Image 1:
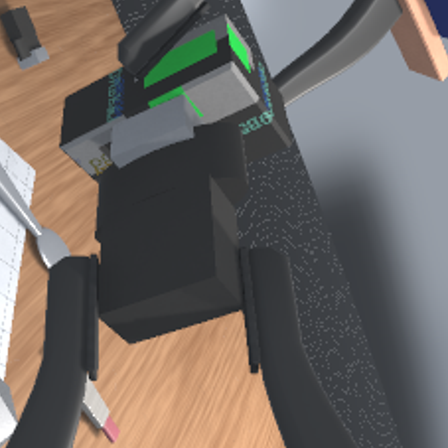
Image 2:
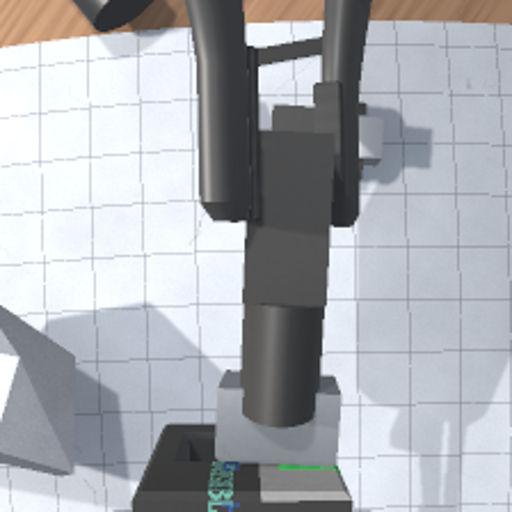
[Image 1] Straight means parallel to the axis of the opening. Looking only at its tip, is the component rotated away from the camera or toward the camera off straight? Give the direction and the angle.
Away from the camera, 2°
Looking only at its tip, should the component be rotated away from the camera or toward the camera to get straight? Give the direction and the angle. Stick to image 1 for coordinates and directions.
Toward the camera, 2°
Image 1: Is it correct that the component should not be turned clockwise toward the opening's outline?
Yes
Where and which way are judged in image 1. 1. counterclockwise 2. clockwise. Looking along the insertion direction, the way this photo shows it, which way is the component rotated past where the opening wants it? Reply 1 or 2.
2
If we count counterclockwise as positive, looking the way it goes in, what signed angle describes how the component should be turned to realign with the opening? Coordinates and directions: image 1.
3°
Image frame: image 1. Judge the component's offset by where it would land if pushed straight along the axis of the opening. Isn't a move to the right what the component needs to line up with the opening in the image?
No
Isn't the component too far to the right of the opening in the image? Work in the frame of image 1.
Yes
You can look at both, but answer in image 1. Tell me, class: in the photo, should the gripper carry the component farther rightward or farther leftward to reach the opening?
It should carry it farther leftward.
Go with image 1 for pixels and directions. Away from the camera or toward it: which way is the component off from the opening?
toward
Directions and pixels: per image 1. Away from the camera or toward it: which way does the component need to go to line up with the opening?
away
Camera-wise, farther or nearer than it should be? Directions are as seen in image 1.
Nearer
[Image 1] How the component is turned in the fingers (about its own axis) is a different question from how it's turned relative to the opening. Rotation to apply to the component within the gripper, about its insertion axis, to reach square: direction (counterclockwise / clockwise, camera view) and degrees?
clockwise, 28°
